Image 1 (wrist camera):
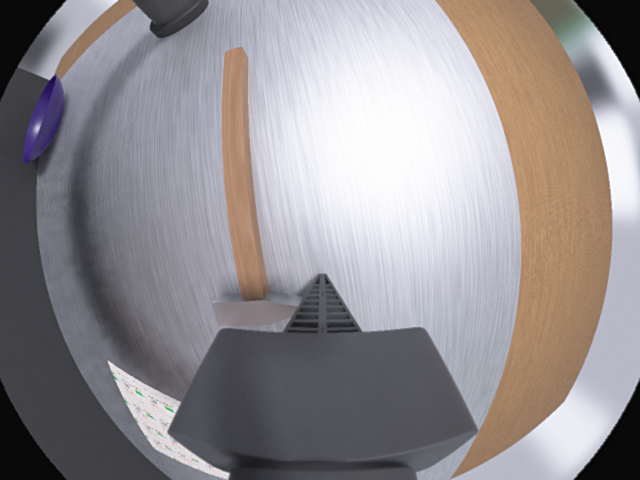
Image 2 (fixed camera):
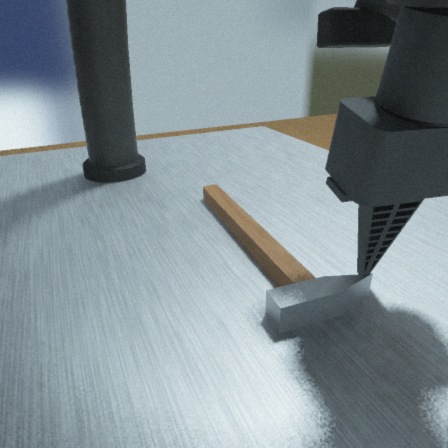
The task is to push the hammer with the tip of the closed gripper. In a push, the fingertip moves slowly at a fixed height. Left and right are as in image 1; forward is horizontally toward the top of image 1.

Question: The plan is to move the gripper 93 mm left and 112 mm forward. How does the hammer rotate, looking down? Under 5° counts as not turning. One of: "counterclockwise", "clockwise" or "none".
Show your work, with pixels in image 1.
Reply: The push goes from [322, 277] to [212, 142].
In image 1, it goes mostly up.
The center of mass is at [250, 285].
The push's line passes right of the center of mass.
Pushing up, right of the center of mass, turns it counterclockwise.
Answer: counterclockwise

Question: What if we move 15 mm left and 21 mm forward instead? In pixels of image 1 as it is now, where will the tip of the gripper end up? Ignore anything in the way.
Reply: [302, 249]

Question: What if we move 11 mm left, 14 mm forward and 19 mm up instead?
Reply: [306, 264]

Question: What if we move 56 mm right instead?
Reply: [392, 275]
